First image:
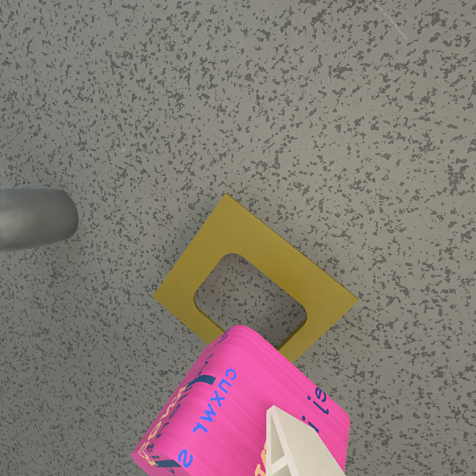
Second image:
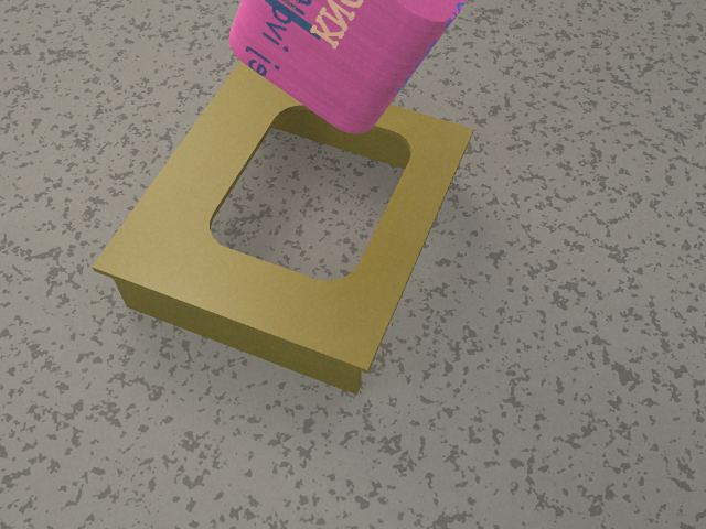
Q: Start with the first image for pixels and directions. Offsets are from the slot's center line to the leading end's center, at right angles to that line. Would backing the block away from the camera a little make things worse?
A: Yes

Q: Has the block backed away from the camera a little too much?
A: Yes

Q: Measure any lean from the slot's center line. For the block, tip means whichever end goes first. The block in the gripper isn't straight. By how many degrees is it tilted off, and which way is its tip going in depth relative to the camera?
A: 22°, tip toward the camera

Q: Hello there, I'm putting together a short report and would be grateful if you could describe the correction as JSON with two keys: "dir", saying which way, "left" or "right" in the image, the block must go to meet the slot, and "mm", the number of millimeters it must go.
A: {"dir": "left", "mm": 20.1}

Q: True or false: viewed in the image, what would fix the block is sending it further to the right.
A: False

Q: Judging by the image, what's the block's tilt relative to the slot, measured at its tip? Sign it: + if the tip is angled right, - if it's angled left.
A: 9°

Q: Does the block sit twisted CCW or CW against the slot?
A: It sits twisted 3° CW.

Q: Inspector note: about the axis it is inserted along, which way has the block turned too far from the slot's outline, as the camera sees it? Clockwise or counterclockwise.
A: clockwise
